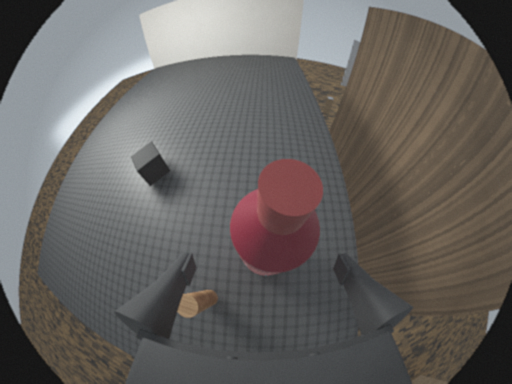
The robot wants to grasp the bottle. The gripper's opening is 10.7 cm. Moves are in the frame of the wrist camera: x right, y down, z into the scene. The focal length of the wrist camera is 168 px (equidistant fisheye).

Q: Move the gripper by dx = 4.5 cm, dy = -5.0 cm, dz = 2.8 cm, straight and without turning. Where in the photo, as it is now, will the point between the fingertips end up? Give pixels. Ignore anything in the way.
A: [316, 194]

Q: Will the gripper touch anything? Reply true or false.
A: true

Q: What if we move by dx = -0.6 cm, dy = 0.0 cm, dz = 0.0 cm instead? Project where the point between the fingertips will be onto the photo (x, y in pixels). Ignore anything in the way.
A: [259, 265]

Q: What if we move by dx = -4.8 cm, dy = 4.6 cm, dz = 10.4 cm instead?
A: [226, 263]

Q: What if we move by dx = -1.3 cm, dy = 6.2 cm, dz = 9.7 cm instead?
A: [252, 276]

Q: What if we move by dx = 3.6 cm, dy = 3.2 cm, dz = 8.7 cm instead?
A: [290, 258]

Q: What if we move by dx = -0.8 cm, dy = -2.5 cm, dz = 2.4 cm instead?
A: [255, 225]

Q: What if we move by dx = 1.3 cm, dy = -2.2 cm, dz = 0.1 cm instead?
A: [285, 235]

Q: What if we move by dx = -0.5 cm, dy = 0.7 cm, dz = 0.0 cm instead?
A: [259, 273]

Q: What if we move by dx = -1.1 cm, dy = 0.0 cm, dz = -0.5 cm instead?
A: [250, 268]
